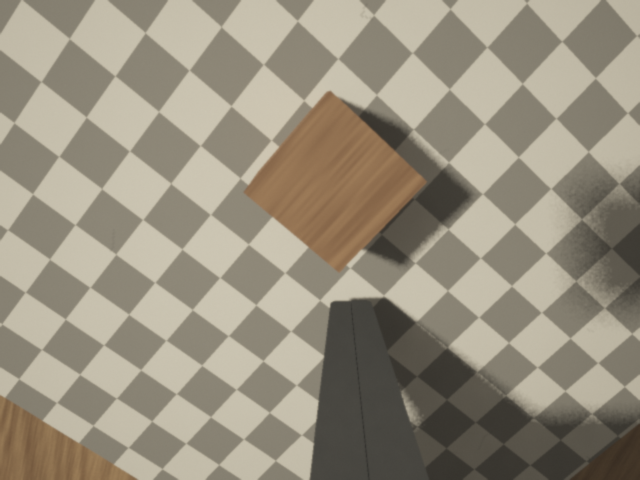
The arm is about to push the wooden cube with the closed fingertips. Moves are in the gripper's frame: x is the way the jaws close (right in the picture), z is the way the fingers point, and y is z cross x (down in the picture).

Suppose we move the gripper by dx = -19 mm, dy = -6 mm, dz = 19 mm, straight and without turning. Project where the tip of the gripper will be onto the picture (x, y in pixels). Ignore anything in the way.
(284, 245)

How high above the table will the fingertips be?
-8 mm

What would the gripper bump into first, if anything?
The table

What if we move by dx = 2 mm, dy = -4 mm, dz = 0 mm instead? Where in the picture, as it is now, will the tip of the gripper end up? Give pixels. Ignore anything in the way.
(357, 295)

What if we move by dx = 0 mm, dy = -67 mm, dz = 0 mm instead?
(363, 84)

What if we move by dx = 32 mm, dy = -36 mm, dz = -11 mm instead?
(503, 238)
